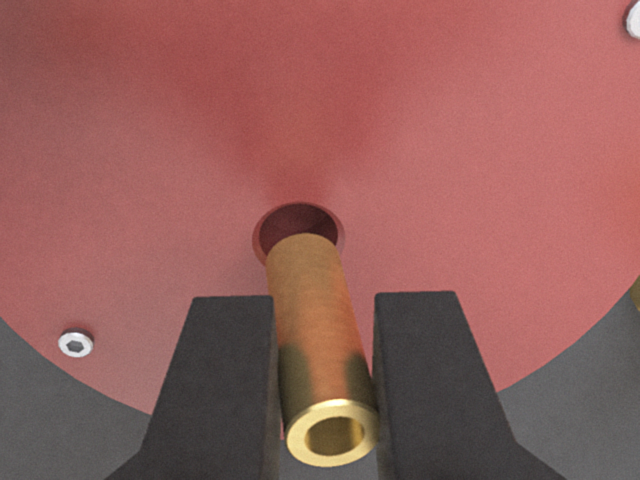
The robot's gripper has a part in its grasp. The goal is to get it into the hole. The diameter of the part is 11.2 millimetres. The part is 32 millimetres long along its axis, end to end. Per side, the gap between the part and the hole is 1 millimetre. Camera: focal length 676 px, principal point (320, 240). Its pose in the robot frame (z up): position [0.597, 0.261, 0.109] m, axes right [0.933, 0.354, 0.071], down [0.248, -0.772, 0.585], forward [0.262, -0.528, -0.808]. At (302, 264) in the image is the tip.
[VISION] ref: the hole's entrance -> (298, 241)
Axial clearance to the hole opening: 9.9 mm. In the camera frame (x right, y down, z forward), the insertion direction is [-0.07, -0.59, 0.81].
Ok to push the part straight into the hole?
Not yet. Swing the part's tail end 3.5 degrees left, pivoting on its tip. Shift the part 2.9 mm away from the camera. Then slide it straight in.
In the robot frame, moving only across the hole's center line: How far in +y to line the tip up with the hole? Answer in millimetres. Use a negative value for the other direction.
-2.8
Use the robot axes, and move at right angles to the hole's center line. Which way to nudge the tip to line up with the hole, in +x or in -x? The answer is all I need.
+x
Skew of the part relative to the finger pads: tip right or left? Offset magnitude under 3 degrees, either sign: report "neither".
left
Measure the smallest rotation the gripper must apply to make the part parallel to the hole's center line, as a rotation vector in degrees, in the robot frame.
[2, -3, 0]
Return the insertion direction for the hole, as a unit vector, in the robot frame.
[0.00, 0.00, -1.00]
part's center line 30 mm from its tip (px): (332, 425)
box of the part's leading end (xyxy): [265, 233, 340, 293]
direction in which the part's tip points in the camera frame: [-0.13, -0.58, 0.81]
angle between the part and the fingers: 6.9 degrees
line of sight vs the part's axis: 38.0 degrees
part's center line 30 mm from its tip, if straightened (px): (316, 427)
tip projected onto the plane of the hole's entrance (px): (299, 226)
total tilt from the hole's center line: 3.5 degrees
